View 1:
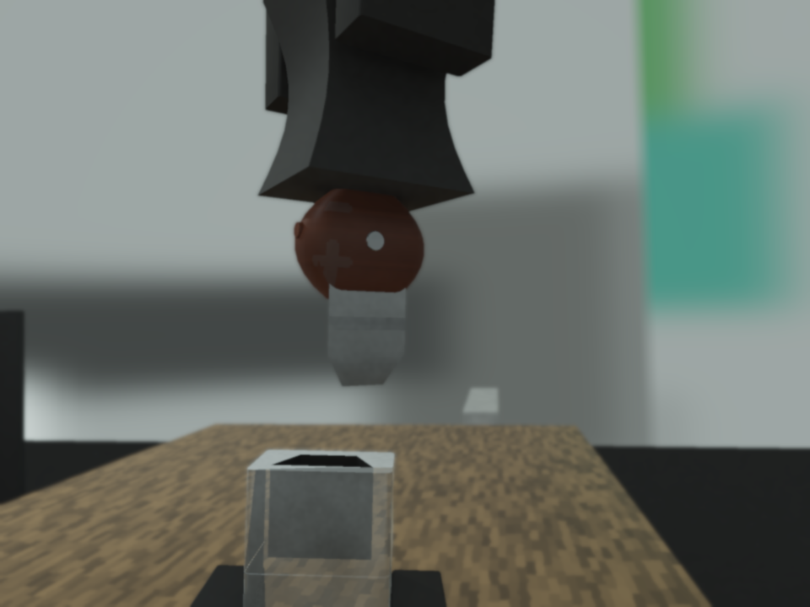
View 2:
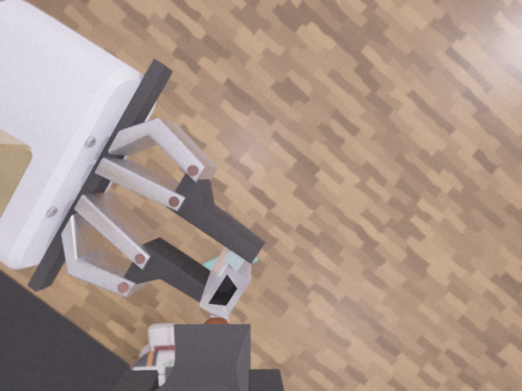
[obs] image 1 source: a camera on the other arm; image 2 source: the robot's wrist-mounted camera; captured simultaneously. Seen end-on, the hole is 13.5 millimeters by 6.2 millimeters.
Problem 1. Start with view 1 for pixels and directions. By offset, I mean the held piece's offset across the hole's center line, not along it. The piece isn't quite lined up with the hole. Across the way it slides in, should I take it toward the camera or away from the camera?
toward

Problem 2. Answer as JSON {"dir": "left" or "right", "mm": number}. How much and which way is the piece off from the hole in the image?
{"dir": "right", "mm": 4}

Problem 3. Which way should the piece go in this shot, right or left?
It should go left.

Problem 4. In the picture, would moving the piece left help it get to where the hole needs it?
Yes
